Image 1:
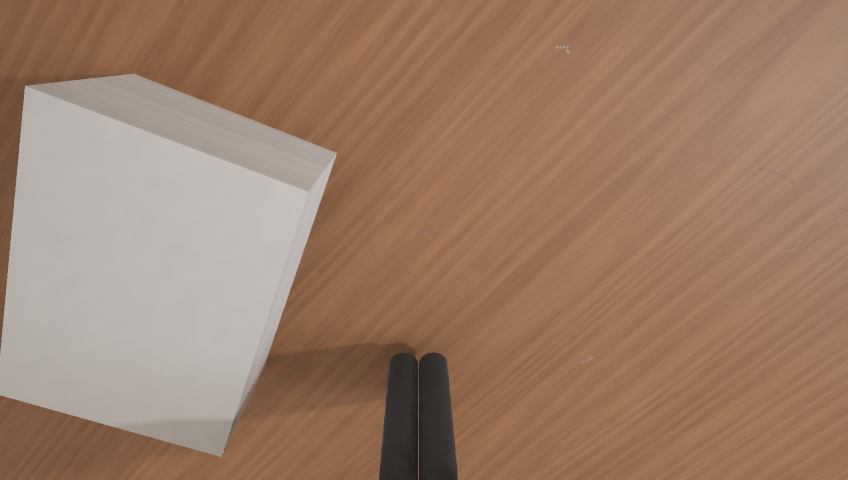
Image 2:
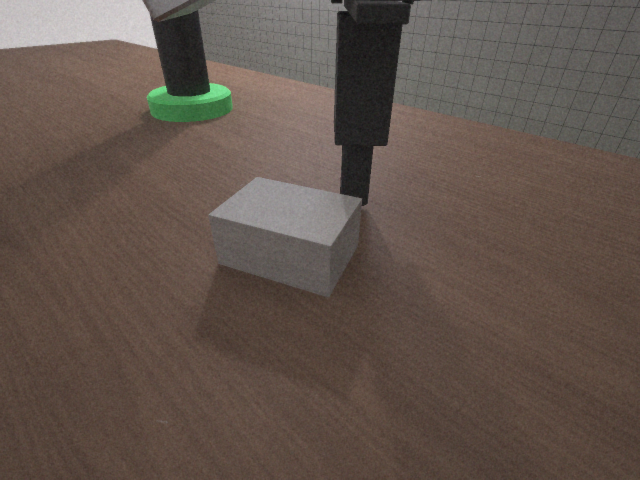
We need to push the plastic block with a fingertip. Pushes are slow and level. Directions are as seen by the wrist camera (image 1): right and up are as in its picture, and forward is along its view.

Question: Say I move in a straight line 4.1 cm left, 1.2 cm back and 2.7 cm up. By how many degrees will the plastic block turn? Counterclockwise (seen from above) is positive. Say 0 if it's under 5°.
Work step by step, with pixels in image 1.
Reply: The push goes from [418, 377] to [244, 275].
In image 1, it goes mostly left.
The center of mass is at [177, 265]. Projected to the push's height, it's at [198, 247].
The push's line passes through the center of mass.
Pushing left, through the center of mass, slides it with almost no turn.
Answer: 0
